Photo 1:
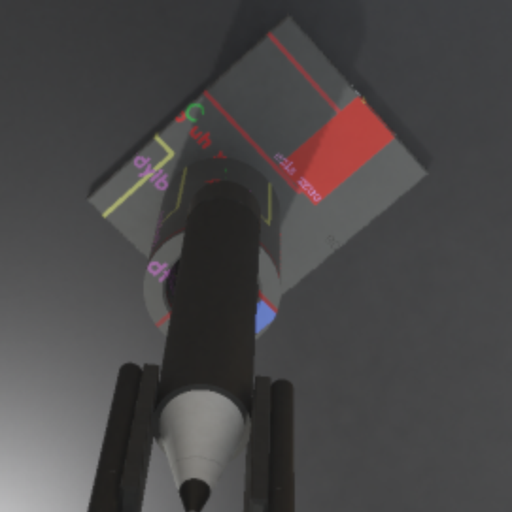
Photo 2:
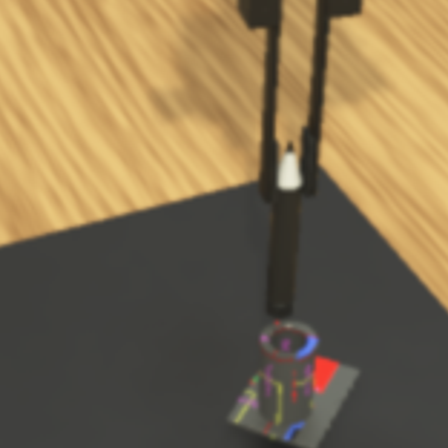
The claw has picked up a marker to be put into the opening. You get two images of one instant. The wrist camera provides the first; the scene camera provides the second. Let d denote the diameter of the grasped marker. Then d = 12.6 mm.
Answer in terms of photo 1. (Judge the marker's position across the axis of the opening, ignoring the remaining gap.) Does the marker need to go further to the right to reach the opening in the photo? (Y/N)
N
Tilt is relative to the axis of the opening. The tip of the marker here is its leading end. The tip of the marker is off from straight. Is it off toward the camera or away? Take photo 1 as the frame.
toward
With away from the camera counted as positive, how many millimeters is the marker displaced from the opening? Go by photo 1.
-16.1 mm
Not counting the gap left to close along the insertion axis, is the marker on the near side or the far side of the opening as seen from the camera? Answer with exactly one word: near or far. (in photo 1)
near
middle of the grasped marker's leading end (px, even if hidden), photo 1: [224, 213]
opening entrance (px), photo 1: [212, 291]
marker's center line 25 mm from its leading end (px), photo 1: [218, 272]
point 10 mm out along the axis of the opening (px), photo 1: [209, 314]
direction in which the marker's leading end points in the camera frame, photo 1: [-0.03, -0.50, 0.87]
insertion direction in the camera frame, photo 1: [-0.03, -0.46, 0.89]
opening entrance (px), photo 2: [288, 339]
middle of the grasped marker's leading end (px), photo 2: [279, 310]
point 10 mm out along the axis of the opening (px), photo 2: [289, 321]
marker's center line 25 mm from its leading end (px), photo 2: [282, 268]
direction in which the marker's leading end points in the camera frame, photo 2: [-0.02, 0.77, 0.63]
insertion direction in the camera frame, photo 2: [-0.01, 0.80, 0.60]
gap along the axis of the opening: 2.7 mm
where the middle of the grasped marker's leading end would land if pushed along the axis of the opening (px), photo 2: [279, 315]
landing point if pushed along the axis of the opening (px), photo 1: [225, 207]
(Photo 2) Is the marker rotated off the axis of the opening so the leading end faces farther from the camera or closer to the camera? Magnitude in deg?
2 deg farther
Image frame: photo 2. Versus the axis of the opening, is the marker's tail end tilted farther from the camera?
no
